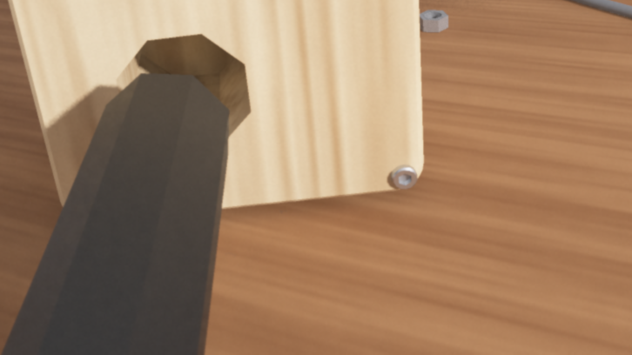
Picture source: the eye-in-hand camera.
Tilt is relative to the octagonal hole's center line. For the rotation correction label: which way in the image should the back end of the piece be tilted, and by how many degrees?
Right, 4°
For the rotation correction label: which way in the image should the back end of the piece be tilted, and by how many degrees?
Right, 4°
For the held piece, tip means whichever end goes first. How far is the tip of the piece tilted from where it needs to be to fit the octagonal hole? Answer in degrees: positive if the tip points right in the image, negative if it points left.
+4°
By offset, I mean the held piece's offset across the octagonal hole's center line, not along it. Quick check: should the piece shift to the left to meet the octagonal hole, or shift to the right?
It should shift to the right.
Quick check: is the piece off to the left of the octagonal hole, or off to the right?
It's off to the left.
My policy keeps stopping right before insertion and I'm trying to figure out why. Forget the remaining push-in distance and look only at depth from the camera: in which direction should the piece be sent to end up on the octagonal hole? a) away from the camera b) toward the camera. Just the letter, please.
a
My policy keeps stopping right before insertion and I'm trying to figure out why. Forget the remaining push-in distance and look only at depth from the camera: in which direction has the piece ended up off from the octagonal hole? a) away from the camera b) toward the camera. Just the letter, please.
b
